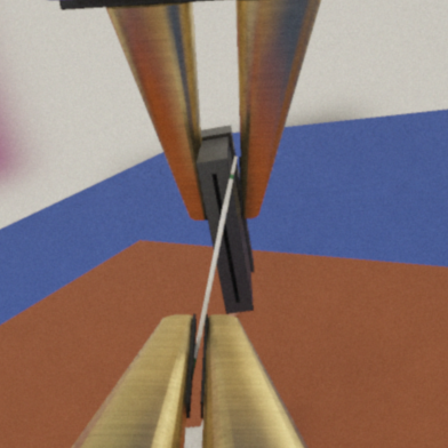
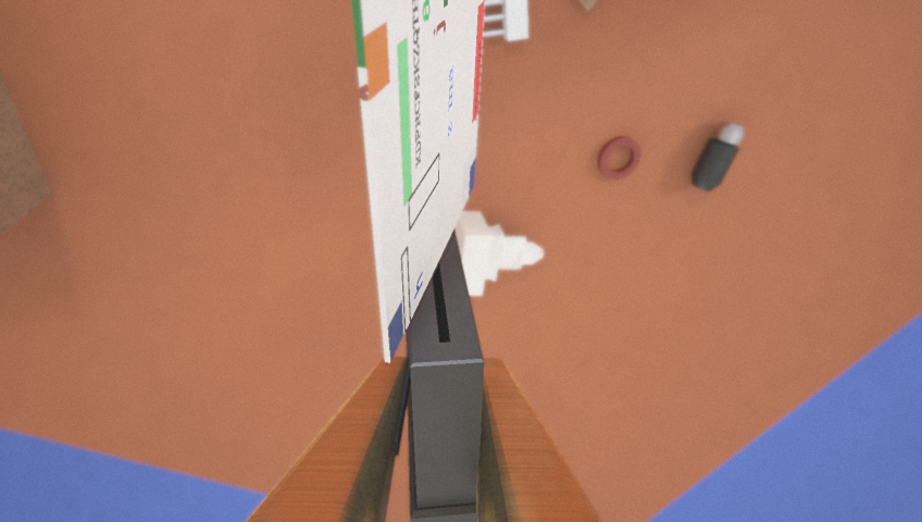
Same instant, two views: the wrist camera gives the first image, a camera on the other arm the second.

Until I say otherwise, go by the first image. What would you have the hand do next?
Swing the gripped card's back end 2° right and 8° farther from the camera, pivoting on its tip. Roll it 21° counterclockwise, as seen from its back end. Move the gripped card 2 mm right and 7 mm farther from the camera. Then slide it straight in.

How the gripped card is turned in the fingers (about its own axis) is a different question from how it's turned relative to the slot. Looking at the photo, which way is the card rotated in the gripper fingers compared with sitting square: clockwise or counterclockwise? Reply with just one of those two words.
clockwise

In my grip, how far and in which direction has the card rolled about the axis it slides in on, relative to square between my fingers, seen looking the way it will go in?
12° clockwise
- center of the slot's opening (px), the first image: [226, 241]
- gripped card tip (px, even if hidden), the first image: [221, 227]
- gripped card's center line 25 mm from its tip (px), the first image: [217, 247]
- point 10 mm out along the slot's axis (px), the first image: [226, 252]
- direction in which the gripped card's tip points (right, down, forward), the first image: [0.08, -0.24, 0.97]
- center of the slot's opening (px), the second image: [434, 257]
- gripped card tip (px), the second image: [439, 255]
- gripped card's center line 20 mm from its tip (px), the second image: [440, 160]
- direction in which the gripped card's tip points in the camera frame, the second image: [-0.04, 0.78, 0.63]
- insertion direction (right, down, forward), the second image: [-0.01, 0.86, 0.51]
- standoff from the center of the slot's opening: 5 mm
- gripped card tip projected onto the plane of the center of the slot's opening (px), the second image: [439, 277]
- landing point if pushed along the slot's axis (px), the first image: [221, 223]
